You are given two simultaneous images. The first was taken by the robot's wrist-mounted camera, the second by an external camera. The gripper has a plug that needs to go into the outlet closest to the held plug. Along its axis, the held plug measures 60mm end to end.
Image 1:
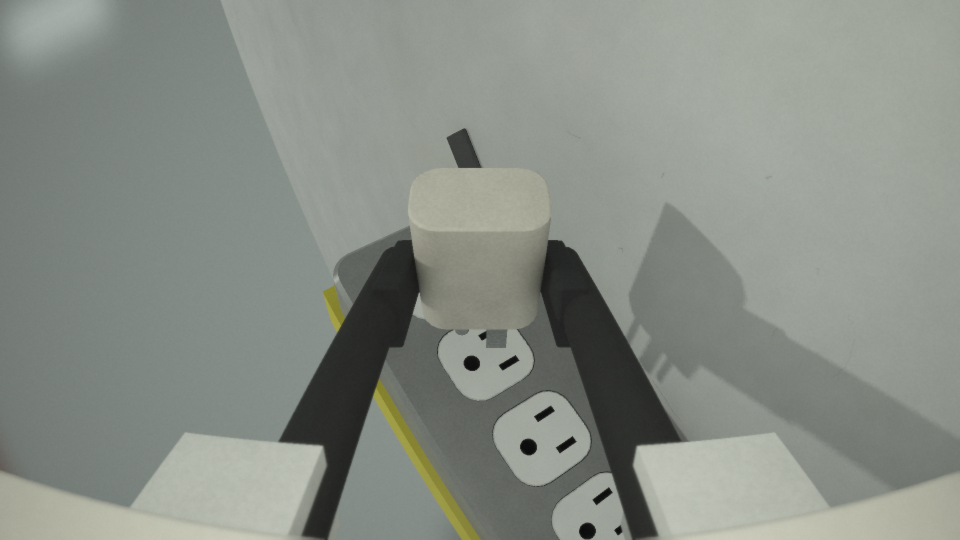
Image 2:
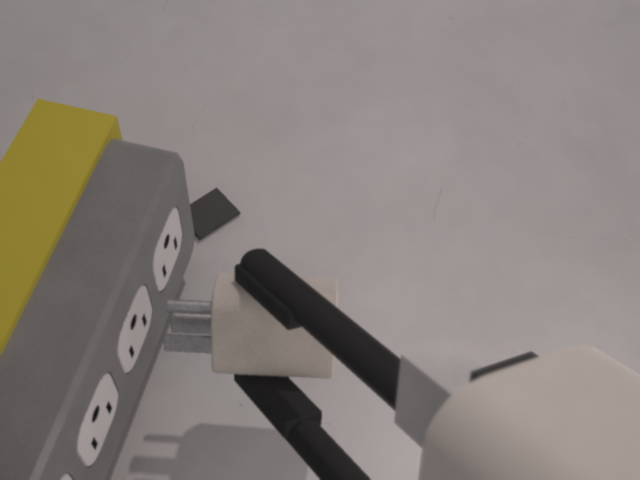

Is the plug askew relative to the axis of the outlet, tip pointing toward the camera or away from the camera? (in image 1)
Toward

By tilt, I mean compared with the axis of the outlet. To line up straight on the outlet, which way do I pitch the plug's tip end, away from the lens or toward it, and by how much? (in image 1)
Away from the lens, 6°
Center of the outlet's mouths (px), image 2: [136, 329]

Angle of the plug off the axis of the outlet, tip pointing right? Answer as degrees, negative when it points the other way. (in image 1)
10

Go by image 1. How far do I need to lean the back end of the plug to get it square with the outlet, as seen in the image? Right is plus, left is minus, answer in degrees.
10°
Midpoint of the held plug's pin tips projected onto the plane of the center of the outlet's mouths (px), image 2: [142, 314]
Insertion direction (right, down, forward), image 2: [-0.97, -0.22, 0.08]
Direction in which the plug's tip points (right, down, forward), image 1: [0.00, 0.63, 0.78]

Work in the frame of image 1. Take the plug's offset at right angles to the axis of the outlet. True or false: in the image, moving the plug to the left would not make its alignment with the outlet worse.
False
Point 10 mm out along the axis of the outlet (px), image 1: [490, 344]

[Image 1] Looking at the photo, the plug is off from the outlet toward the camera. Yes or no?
No

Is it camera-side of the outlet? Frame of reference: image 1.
No.
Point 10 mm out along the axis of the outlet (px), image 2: [163, 336]
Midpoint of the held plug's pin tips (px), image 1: [479, 330]
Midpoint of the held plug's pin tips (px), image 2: [166, 320]
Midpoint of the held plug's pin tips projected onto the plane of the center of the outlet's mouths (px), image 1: [476, 340]
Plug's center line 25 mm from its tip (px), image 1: [479, 283]
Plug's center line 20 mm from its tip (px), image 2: [223, 323]
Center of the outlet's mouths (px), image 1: [486, 355]

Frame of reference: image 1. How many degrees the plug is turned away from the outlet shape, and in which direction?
34° clockwise

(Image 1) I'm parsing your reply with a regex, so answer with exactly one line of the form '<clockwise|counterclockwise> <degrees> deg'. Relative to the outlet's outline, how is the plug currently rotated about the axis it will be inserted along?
clockwise 34 deg
